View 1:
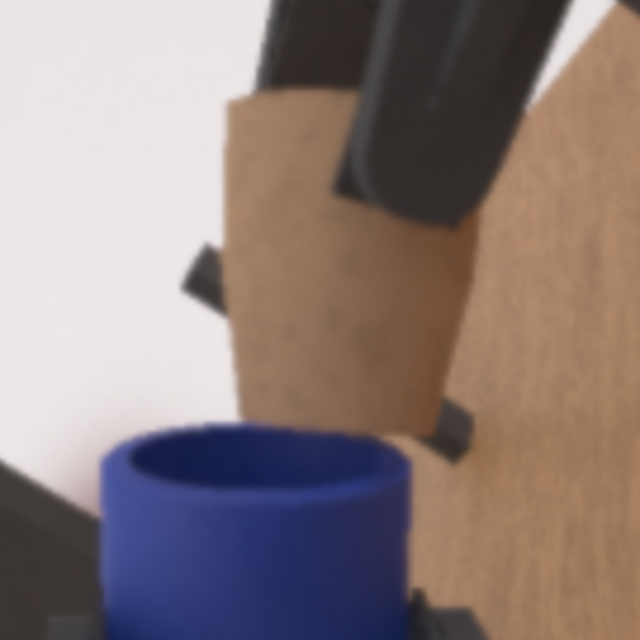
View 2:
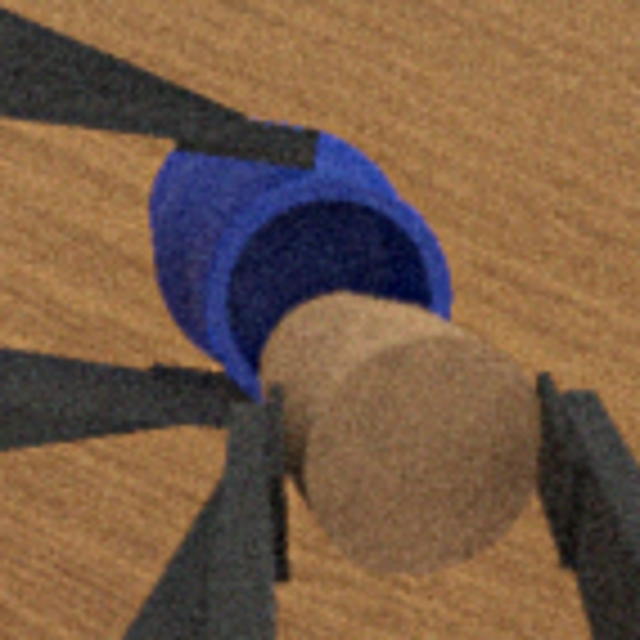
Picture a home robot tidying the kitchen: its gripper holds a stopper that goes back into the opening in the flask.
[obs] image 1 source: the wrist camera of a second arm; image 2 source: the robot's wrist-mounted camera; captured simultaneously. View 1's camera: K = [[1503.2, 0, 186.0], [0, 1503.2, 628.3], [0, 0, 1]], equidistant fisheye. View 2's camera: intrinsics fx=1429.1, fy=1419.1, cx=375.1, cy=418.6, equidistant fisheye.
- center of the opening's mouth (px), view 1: (256, 455)
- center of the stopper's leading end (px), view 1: (335, 427)
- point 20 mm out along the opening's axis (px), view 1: (256, 200)
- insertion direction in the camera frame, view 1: [0.01, 0.93, 0.36]
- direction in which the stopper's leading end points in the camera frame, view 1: [-0.07, 0.98, 0.18]
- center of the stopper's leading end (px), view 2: (337, 370)
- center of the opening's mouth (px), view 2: (330, 301)
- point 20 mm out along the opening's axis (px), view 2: (362, 334)
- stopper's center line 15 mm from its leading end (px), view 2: (388, 420)
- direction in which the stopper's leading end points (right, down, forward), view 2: [-0.33, -0.32, 0.89]
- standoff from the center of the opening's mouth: 2 mm
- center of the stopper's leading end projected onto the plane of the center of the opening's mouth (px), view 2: (334, 366)
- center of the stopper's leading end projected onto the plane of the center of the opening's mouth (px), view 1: (335, 450)

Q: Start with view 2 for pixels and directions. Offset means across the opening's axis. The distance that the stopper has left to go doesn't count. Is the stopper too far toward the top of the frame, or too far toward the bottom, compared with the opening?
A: Too far toward the bottom

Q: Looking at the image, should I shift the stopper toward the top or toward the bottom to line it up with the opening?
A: Shift it toward the top of the image.

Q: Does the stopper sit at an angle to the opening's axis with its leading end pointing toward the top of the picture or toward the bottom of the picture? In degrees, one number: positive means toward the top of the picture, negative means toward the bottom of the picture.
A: 6.7

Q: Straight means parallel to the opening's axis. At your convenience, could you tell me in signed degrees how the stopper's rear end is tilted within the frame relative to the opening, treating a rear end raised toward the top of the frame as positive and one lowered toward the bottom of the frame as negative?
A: -6.7°

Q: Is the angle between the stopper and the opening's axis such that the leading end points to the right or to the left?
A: left
